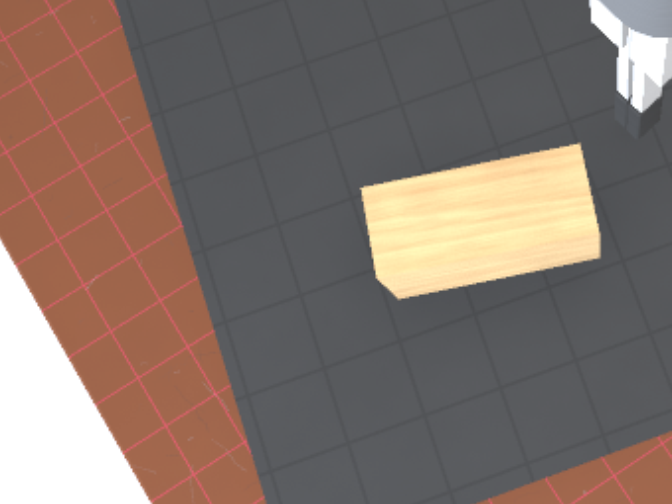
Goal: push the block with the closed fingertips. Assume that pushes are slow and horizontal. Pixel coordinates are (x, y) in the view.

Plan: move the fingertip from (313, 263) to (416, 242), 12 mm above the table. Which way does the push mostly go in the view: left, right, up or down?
right

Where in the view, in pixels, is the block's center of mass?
(485, 224)

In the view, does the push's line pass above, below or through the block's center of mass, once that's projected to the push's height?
Through it

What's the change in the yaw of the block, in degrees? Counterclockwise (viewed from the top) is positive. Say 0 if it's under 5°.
0
